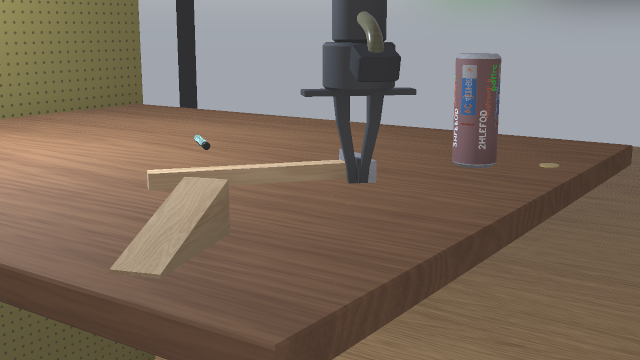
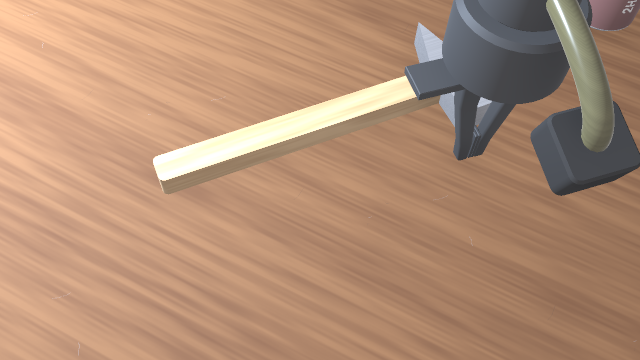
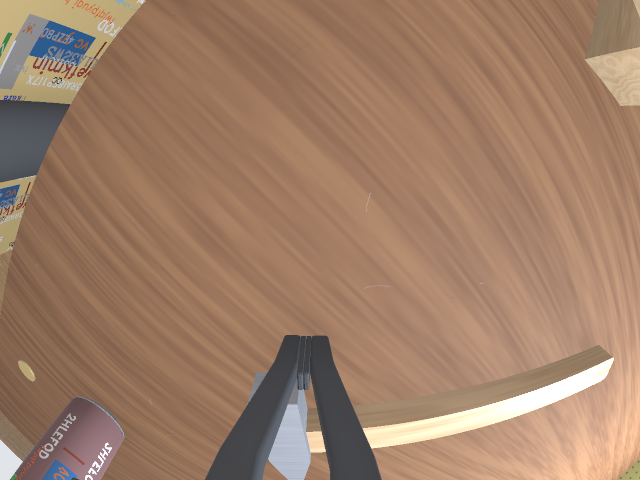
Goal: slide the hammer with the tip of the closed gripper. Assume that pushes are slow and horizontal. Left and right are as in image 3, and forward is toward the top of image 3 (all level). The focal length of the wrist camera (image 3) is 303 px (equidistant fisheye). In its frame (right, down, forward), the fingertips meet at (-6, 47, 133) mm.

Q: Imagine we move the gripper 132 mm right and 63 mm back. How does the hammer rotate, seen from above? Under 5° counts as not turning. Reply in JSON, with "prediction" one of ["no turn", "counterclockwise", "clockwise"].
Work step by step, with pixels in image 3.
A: The push goes from (306, 343) to (512, 405).
In image 3, it goes mostly right.
The center of mass is at (315, 431). Projected to the push's height, it's at (316, 424).
The push's line passes above the center of mass.
Pushing right, above the center of mass, turns it clockwise.
Answer: {"prediction": "clockwise"}
